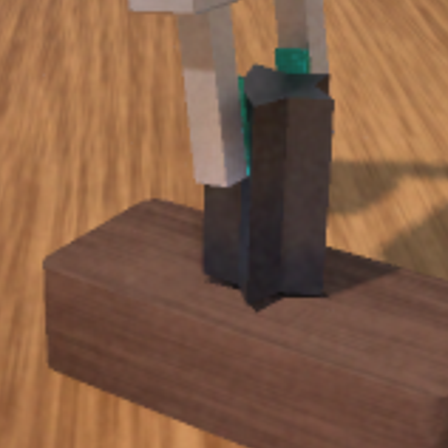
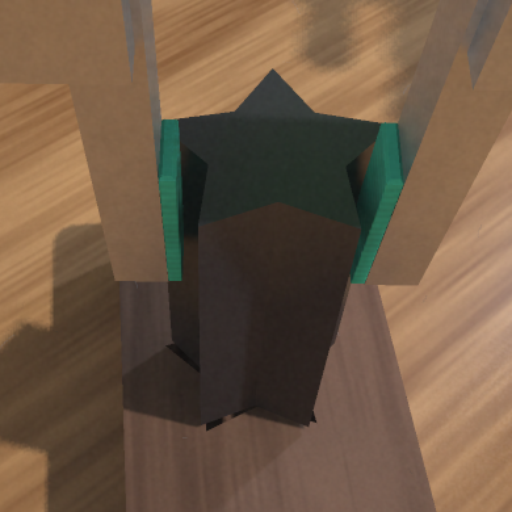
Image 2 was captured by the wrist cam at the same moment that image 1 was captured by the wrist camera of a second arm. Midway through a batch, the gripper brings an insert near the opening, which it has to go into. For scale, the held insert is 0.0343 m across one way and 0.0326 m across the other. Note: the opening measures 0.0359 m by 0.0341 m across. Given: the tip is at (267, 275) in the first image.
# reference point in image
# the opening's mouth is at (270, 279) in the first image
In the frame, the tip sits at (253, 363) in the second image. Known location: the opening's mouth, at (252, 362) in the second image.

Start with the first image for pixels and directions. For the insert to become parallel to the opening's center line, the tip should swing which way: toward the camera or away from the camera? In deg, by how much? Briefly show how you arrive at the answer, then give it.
If it were straight, the insert would be seen about 62° from end-on
It's seen about 62° from end-on
Its top leans 62 - 62 = 0°
Answer: 0°
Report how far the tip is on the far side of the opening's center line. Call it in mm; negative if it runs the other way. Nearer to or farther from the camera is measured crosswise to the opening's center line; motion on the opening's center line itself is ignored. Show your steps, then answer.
The first image: tip at (267, 275), opening at (270, 279)
The second image: tip at (253, 363), opening at (252, 362)
Let g be the gap along the axis, d the offset away from the first image's camera, and s the offset to the right in the first image
s ≈ -0.9 mm
In the first image it looks 1.2 mm out along the axis: 0.88 g + 0.47 d = 1.2
In the second image it looks -0.2 mm out along the axis: 0.54 g - 0.54 d + 0.64 s = -0.2
Solving: g = 1.1 mm, d = 0.4 mm
Answer: 0.4
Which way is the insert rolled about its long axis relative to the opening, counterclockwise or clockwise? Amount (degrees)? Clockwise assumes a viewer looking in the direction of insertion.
6° clockwise
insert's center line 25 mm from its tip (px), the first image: (271, 192)
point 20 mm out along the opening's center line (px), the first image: (273, 214)
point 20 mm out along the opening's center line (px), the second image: (258, 304)
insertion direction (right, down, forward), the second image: [0.00, 0.50, 0.86]
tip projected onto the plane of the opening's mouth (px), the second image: (253, 366)
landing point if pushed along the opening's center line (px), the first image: (267, 279)
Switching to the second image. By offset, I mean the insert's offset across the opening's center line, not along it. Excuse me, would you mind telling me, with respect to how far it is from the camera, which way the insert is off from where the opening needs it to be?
Too near the camera
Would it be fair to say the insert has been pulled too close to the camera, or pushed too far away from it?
pulled
